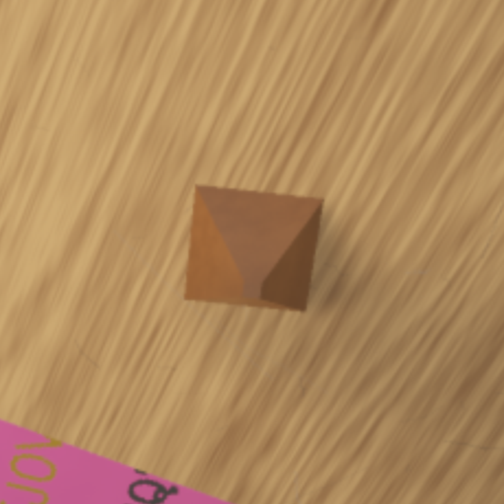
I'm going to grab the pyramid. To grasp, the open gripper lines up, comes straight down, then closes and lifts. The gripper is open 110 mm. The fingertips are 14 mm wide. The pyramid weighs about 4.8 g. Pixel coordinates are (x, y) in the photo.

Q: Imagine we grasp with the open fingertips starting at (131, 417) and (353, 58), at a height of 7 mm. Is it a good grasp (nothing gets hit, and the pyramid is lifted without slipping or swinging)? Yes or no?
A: No
